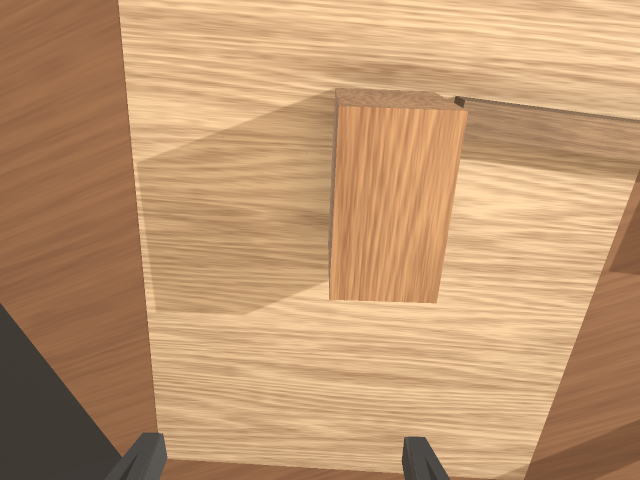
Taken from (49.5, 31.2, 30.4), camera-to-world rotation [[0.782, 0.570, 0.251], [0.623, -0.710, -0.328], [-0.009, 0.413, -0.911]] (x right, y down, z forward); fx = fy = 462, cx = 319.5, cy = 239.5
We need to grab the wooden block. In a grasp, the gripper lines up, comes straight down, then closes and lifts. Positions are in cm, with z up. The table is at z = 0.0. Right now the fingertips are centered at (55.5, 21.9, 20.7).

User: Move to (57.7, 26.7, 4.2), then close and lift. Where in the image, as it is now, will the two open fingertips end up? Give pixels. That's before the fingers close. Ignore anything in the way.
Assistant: (325, 189) and (442, 190)

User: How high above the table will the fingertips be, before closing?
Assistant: 4.2 cm

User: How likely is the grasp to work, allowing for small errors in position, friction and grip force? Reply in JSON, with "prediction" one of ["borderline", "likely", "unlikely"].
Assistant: {"prediction": "likely"}

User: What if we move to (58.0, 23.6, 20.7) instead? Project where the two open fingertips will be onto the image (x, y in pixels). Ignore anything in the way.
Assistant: (268, 451) and (504, 455)

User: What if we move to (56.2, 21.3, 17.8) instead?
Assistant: (200, 395) and (393, 398)
